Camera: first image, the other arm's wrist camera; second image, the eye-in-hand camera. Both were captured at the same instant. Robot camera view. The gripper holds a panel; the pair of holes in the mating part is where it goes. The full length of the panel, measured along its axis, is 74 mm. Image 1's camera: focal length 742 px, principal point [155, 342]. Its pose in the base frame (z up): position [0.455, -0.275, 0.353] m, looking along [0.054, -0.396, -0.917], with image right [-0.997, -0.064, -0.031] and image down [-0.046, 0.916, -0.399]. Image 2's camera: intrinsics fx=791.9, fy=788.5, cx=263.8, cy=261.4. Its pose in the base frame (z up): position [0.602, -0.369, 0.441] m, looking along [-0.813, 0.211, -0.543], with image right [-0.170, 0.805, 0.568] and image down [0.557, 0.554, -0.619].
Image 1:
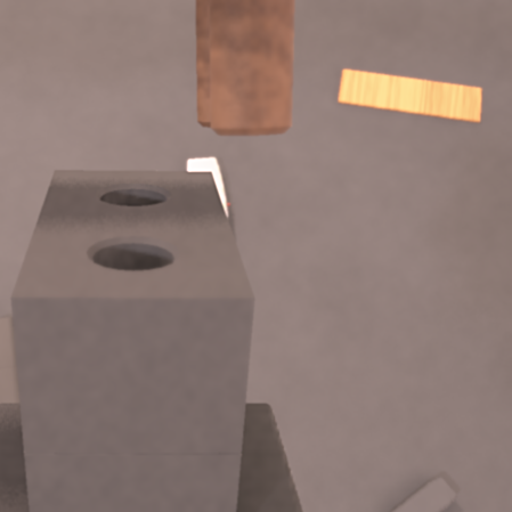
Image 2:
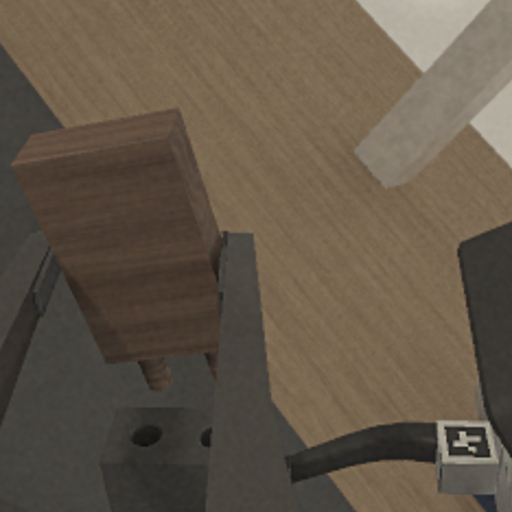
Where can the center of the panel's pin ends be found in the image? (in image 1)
[238, 129]
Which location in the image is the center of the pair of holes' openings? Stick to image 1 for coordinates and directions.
[133, 220]
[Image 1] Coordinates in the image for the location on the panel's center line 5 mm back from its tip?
[238, 73]
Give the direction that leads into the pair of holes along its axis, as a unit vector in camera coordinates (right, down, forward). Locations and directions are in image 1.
[-0.01, 0.88, 0.48]
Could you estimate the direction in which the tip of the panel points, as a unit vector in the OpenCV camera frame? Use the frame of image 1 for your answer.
[0.03, 0.95, 0.31]
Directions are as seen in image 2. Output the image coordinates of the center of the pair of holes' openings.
[179, 435]
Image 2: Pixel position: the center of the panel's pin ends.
[193, 380]
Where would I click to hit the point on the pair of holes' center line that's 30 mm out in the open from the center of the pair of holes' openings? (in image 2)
[166, 347]
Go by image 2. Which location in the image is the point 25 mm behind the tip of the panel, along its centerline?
[165, 309]
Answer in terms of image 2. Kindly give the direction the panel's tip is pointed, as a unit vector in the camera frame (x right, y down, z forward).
[0.23, 0.79, 0.57]
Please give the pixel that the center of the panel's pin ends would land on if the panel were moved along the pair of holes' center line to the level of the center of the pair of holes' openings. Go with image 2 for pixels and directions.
[197, 408]
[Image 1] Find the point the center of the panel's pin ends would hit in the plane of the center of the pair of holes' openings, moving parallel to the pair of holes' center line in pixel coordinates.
[231, 231]
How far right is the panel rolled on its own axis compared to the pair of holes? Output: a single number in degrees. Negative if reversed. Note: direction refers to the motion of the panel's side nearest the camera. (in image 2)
-1
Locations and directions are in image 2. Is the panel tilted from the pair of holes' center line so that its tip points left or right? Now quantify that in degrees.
11° right
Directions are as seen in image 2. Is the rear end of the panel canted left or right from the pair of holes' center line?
left
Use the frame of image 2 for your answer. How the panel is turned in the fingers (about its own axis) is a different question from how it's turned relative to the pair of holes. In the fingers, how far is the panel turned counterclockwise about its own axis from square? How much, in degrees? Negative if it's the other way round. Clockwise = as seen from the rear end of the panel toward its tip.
-5
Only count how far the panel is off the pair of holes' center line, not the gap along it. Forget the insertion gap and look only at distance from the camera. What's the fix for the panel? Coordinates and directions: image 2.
Move it toward the camera.
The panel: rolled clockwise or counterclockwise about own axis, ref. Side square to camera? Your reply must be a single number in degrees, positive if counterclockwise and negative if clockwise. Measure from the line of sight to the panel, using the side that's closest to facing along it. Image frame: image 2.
-24
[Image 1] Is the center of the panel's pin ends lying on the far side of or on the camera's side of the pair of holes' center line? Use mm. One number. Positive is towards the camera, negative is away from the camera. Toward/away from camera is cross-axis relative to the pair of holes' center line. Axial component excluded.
+2.5
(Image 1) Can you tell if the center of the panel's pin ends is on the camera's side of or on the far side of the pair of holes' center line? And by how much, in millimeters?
2.5 mm to the camera's side
